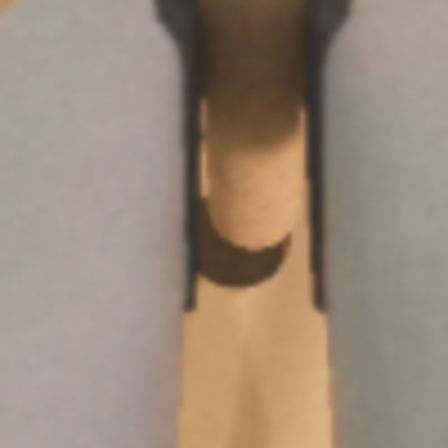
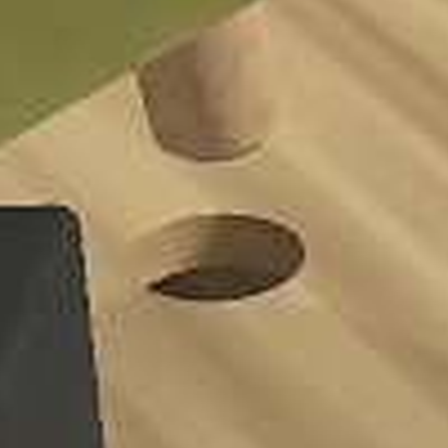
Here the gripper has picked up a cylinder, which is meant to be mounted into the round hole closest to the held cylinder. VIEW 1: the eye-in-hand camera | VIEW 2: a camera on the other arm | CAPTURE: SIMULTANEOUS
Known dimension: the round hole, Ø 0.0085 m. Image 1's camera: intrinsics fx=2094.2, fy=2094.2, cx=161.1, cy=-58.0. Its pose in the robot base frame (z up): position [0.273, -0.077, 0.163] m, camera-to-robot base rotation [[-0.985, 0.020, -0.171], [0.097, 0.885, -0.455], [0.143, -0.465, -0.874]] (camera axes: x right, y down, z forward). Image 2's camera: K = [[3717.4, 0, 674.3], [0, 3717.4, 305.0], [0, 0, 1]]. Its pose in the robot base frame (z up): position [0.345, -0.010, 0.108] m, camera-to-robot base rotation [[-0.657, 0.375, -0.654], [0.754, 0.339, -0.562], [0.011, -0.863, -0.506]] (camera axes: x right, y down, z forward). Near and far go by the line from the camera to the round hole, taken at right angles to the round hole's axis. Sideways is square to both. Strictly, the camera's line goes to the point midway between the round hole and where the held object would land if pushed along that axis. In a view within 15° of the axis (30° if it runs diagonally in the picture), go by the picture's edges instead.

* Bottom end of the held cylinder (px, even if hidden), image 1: (253, 209)
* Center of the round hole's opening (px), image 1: (233, 233)
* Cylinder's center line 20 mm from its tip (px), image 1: (253, 90)
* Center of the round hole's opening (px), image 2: (215, 256)
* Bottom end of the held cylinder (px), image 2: (221, 132)
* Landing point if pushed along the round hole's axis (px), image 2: (228, 260)
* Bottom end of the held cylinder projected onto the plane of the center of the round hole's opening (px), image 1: (236, 242)
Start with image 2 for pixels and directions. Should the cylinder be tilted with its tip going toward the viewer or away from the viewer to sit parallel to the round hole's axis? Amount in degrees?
6° toward
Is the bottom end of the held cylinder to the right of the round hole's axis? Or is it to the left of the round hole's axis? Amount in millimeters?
0.6 mm right
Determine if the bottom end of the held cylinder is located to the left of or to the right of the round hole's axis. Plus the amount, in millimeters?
0.6 mm right
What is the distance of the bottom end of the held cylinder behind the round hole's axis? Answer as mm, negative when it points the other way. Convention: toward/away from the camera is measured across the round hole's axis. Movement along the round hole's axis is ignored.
-0.5
